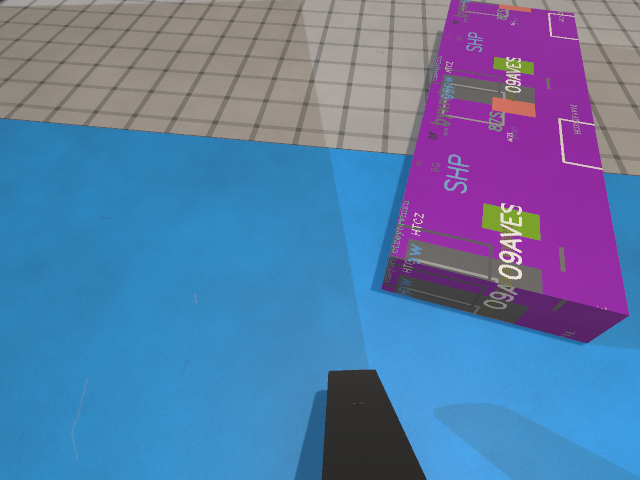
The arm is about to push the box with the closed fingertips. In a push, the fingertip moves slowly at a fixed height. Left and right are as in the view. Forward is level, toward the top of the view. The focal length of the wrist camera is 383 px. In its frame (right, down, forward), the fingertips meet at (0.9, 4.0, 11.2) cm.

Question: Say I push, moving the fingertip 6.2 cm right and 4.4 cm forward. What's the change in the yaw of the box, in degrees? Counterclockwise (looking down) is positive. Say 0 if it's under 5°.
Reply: 7
